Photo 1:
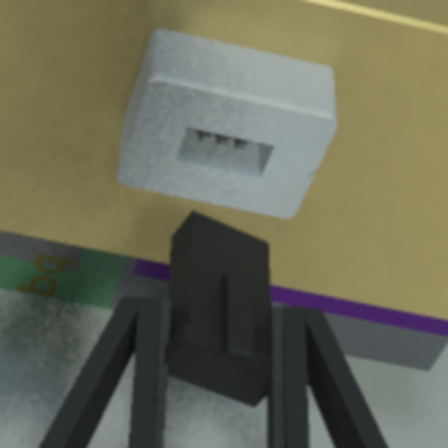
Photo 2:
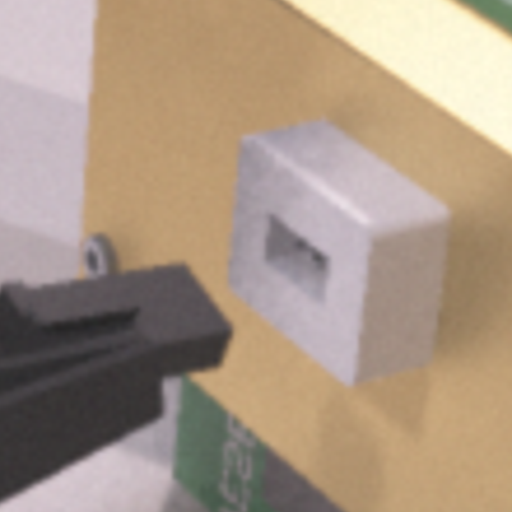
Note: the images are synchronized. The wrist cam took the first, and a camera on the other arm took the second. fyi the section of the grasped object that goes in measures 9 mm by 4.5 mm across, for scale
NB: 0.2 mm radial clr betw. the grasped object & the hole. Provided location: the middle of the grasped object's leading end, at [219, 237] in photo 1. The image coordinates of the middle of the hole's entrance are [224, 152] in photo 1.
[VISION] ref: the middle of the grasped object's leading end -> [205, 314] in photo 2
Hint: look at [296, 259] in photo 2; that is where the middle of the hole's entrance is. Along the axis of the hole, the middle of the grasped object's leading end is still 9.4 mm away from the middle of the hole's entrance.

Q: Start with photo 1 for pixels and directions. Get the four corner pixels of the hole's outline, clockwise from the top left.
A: [187, 127], [274, 146], [260, 177], [175, 159]
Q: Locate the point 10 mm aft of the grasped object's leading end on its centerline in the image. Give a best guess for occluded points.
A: [220, 309]
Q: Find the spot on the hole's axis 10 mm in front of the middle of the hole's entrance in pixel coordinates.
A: [223, 221]
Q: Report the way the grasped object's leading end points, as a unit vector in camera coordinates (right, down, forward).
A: [0.02, -0.66, 0.75]
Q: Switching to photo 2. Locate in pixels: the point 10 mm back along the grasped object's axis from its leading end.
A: [106, 331]
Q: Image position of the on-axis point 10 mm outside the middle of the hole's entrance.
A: [199, 282]
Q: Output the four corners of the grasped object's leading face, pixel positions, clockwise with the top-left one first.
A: [187, 261], [238, 329], [223, 368], [173, 299]
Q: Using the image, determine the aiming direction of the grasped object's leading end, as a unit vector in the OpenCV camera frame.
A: [0.86, -0.16, 0.49]
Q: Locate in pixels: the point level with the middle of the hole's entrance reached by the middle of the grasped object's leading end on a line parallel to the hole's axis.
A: [296, 292]
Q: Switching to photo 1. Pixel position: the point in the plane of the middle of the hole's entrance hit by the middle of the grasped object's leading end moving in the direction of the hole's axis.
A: [221, 172]
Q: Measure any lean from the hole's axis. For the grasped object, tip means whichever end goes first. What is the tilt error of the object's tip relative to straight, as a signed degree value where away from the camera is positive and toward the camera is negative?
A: +4°
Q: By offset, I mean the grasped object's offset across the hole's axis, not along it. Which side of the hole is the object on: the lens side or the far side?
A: the far side
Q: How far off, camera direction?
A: 3.0 mm too far from the camera.
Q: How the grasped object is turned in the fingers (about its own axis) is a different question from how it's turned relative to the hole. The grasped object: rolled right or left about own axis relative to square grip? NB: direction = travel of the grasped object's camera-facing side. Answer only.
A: Right
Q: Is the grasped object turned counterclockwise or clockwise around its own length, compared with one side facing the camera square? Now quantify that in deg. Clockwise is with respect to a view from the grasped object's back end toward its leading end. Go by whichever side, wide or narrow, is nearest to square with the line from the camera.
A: 31 deg clockwise
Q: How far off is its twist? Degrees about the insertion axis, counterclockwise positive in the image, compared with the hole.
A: -15
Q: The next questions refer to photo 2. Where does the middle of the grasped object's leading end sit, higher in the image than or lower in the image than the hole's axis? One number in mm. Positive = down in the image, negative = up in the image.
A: 2.7
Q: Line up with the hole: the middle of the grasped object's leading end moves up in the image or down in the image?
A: Up
